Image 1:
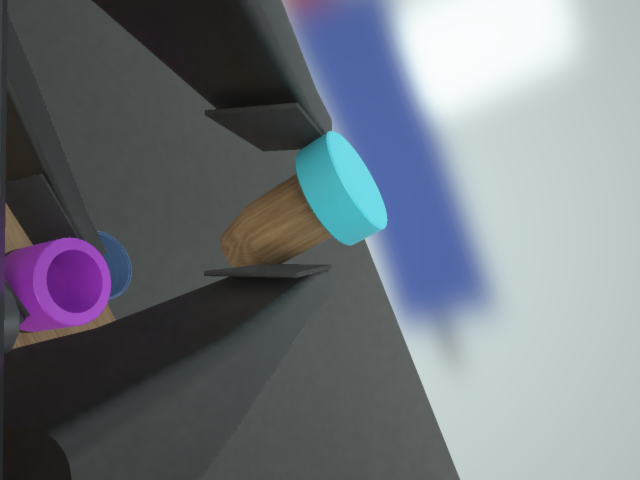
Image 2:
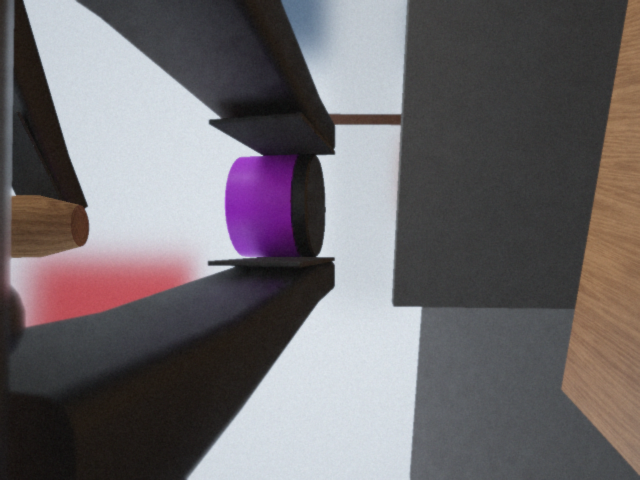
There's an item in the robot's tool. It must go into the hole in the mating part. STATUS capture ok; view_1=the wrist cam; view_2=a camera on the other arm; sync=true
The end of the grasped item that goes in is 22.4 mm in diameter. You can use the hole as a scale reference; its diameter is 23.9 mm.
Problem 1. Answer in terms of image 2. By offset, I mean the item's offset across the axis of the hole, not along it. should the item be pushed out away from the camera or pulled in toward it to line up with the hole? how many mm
pulled in toward the camera, 2.4 mm

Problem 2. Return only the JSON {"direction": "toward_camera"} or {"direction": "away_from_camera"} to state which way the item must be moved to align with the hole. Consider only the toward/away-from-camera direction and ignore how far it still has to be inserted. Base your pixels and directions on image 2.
{"direction": "toward_camera"}

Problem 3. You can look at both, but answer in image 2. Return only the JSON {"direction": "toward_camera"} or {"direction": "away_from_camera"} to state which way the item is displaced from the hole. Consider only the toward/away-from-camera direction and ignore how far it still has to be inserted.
{"direction": "away_from_camera"}

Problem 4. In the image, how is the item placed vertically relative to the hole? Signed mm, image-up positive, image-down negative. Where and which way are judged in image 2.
-5.9 mm

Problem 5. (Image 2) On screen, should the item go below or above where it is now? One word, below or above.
above

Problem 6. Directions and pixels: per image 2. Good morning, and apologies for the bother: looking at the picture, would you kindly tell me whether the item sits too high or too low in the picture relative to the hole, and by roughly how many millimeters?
Too low, by 5.9 mm

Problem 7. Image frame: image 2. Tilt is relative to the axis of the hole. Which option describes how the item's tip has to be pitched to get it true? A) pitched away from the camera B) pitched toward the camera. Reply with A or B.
B

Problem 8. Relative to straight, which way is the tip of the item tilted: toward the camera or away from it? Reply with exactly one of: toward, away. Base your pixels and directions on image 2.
away
